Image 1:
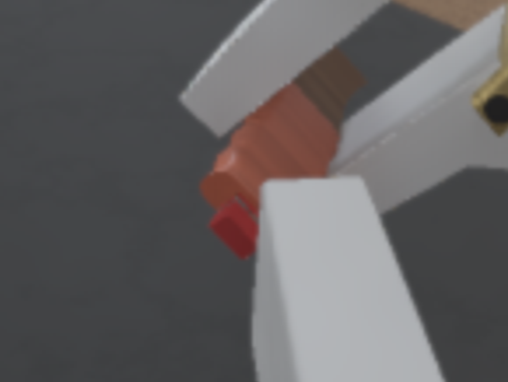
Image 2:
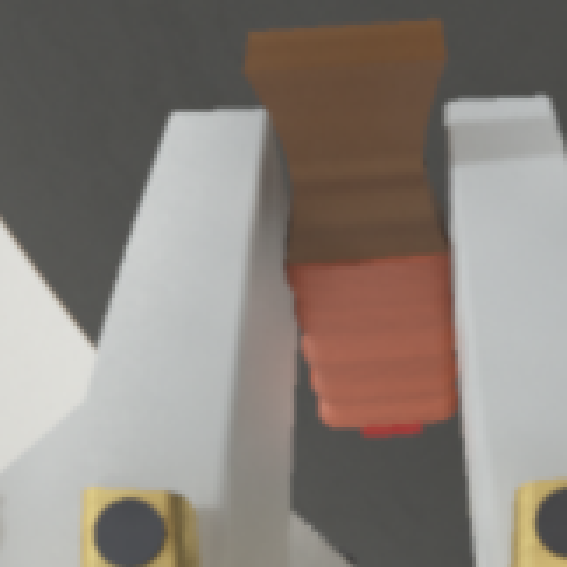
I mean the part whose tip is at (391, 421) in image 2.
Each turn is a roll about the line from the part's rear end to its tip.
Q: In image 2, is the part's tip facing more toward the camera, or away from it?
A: Away
